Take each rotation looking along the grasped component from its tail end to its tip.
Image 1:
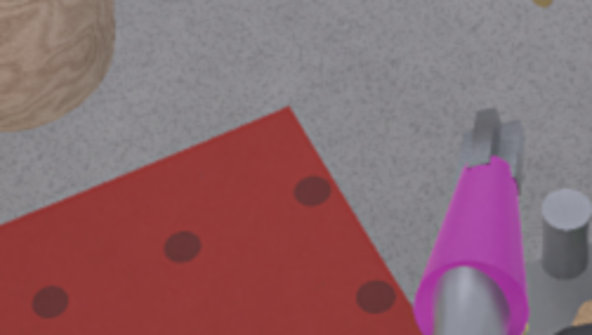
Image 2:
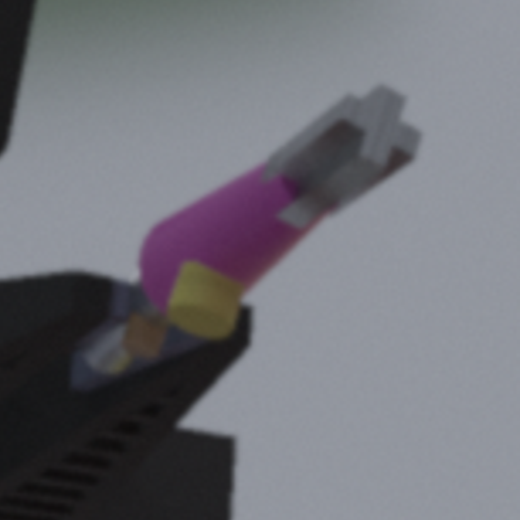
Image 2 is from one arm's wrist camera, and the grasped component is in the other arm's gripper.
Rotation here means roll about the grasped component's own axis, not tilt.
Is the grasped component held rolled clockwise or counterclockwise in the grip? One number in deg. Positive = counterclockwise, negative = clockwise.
16

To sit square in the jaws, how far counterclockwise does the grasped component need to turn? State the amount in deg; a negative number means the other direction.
-16
